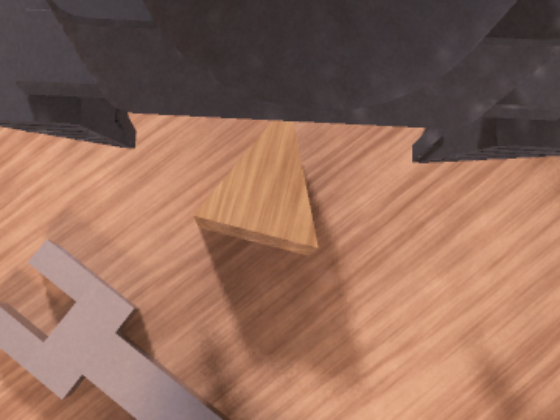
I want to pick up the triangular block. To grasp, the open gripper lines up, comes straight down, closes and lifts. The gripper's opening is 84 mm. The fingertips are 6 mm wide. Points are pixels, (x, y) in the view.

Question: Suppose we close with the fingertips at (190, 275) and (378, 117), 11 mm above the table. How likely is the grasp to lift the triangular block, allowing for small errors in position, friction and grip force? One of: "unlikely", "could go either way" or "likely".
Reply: could go either way
